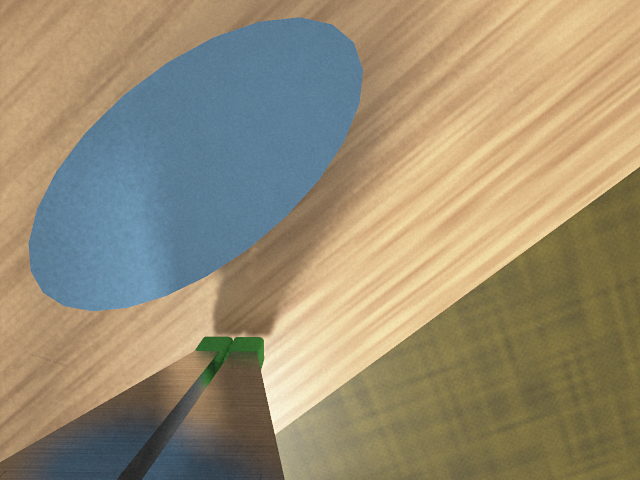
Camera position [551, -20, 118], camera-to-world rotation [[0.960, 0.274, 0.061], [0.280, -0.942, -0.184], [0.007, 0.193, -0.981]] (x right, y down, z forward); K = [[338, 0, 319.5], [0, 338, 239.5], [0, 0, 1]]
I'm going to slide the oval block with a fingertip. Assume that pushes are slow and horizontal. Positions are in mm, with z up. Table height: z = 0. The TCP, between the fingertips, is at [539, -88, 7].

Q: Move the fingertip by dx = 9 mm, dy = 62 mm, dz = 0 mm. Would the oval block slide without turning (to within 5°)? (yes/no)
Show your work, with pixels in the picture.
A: The push goes from [233, 349] to [305, 185].
In the picture, it goes mostly up.
The center of mass is at [203, 175]. Projected to the push's height, it's at [209, 175].
The push's line passes right of the center of mass.
Pushing up, right of the center of mass, turns it counterclockwise.
Answer: no
